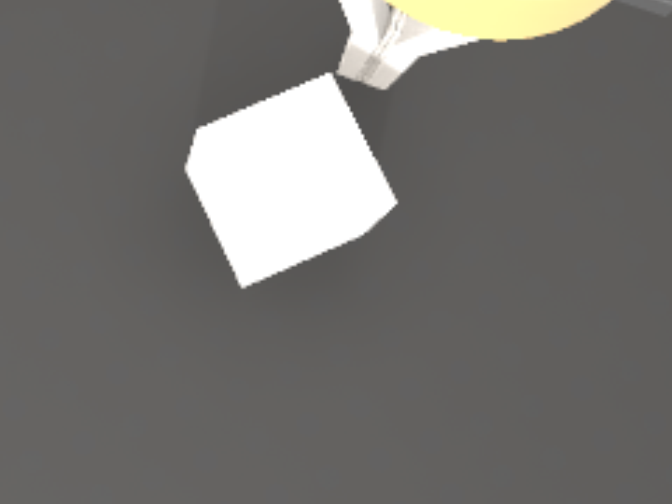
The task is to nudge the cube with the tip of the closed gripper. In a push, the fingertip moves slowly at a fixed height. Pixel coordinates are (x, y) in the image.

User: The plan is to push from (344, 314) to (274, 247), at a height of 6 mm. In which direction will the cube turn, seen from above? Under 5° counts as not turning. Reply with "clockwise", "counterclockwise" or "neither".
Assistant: clockwise
